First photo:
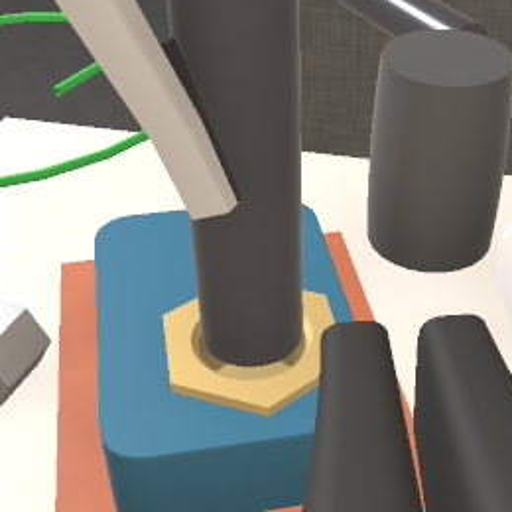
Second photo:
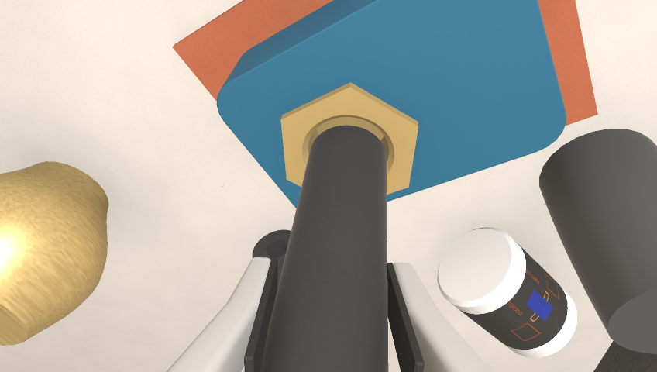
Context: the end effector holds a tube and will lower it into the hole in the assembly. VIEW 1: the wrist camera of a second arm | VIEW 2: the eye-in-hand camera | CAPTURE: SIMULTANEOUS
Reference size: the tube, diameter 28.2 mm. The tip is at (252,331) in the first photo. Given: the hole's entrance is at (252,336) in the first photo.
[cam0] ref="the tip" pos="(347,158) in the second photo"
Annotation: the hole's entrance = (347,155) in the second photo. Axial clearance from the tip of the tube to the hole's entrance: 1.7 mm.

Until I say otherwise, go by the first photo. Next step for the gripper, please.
It's lined up and straight, so guide it straight in.
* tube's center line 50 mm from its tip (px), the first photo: (243,179)
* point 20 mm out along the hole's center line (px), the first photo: (249,280)
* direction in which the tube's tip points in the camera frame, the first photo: [0.00, 0.78, 0.62]
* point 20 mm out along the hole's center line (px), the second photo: (343,191)
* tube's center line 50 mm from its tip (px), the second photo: (335,267)
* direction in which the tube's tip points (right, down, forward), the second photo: [0.10, -0.64, 0.76]
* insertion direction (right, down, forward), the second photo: [0.10, -0.65, 0.75]
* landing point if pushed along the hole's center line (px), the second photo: (348,155)
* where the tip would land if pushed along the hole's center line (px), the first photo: (252,336)
